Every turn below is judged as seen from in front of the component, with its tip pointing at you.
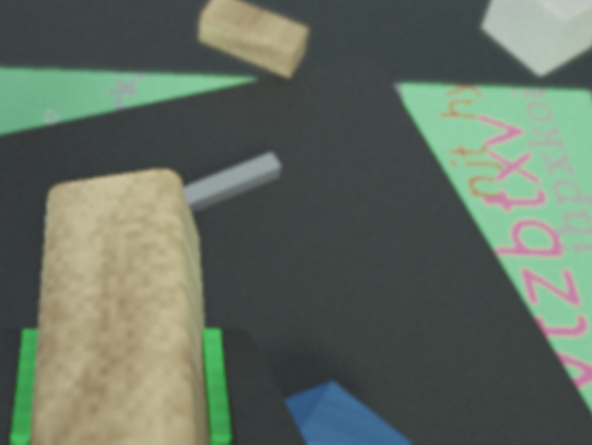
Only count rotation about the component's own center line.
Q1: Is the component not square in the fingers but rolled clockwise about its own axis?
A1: yes
